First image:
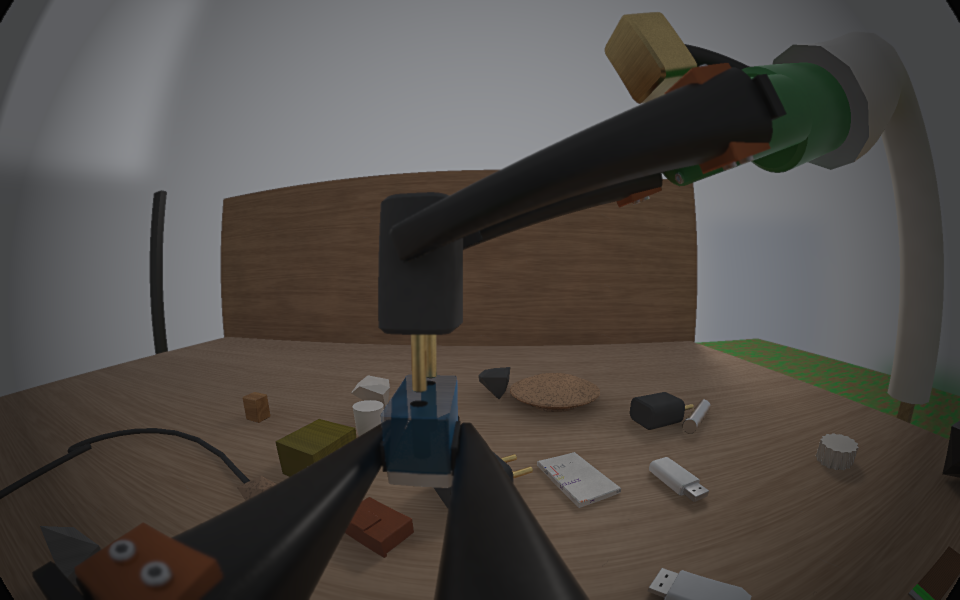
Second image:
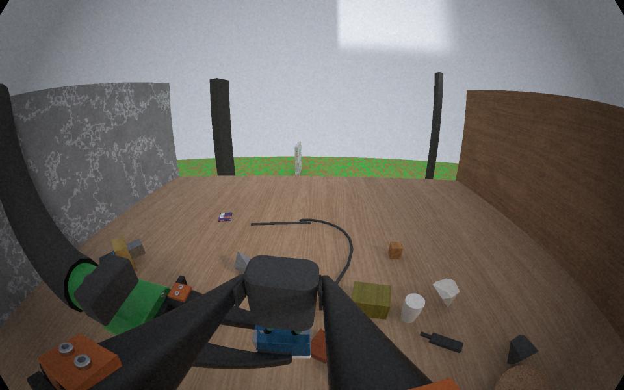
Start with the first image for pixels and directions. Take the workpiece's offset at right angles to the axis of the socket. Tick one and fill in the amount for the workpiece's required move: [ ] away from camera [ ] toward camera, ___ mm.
Toward camera, 2.0 mm
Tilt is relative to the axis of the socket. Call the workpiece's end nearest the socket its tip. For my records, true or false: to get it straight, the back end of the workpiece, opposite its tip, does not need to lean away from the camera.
True
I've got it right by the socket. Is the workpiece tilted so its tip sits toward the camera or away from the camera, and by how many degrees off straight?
Tip toward the camera, 5°
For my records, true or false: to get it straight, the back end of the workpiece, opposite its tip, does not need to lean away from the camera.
True
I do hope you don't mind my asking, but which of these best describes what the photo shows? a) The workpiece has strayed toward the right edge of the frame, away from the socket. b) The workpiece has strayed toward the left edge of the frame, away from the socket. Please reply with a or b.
a
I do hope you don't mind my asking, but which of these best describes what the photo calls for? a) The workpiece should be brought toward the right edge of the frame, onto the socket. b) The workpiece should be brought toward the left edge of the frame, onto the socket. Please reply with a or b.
b
